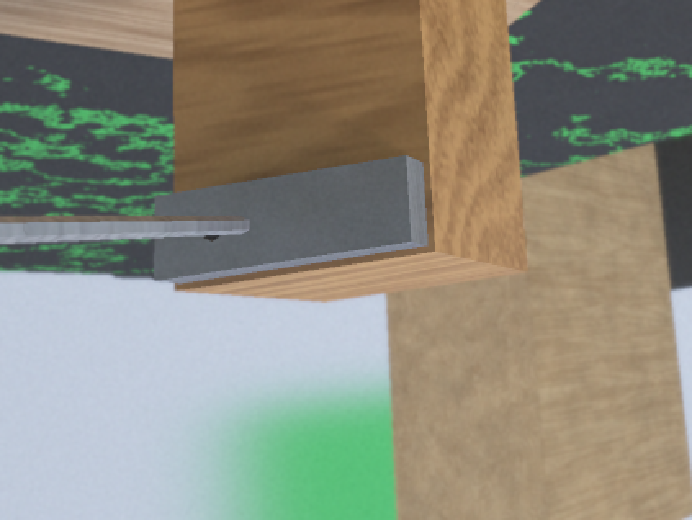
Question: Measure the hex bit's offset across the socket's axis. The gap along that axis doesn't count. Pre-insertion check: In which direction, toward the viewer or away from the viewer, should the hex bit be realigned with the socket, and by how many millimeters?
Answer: Away from the viewer, 11.4 mm
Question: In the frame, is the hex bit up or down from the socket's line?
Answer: It's up from the line in the frame.
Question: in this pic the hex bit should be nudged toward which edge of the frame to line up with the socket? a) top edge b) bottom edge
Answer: b
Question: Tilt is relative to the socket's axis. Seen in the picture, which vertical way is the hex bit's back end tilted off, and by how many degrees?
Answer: Down, 8°
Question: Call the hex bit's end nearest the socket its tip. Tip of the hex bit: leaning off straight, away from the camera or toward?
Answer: Away
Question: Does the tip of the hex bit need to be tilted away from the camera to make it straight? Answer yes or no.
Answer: no
